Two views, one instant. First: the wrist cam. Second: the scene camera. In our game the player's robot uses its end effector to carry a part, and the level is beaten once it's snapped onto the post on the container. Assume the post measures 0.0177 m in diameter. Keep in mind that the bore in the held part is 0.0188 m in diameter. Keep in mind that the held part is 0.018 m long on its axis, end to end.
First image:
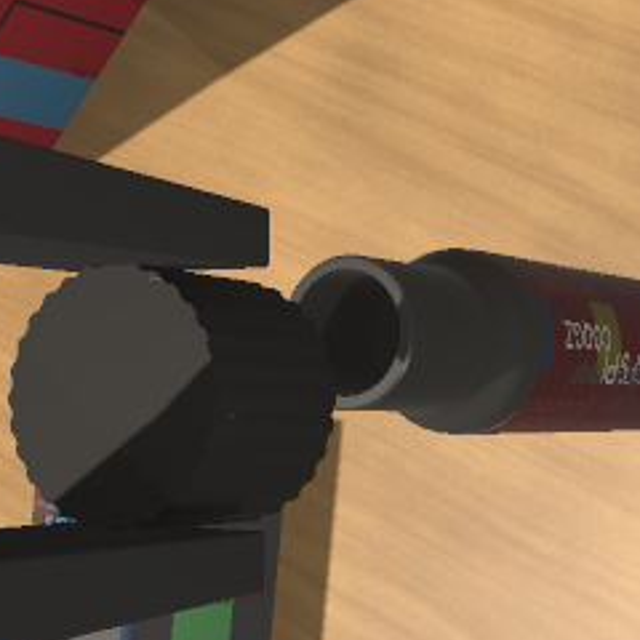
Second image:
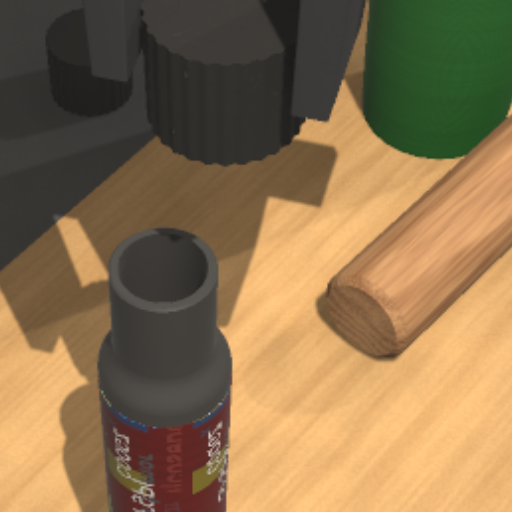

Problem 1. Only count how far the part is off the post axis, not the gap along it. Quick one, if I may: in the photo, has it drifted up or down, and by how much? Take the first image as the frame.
Down, 7.6 mm
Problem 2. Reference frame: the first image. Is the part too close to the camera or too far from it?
Too close
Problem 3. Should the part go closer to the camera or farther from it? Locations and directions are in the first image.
Farther
